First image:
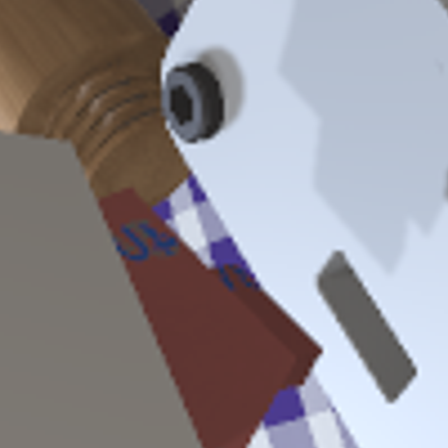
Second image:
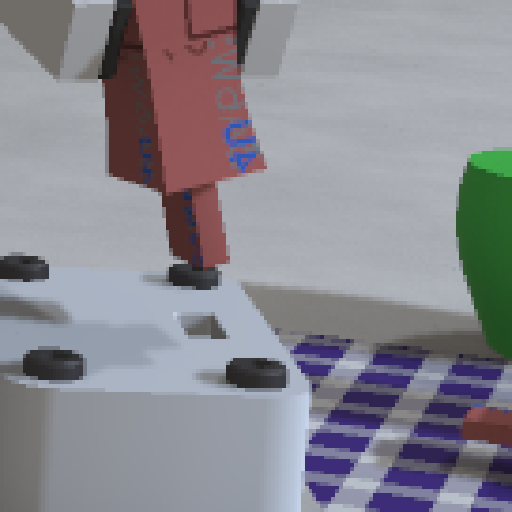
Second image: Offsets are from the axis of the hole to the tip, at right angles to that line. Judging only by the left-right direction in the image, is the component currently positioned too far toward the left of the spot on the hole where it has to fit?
Yes
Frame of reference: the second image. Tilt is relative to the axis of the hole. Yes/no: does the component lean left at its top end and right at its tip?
yes
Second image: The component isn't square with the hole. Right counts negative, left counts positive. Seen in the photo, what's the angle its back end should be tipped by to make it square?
-14°
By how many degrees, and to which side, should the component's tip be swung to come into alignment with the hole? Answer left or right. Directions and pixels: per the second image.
14 degrees, left
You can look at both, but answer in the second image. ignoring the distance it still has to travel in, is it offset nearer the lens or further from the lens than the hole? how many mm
nearer the lens, 2 mm
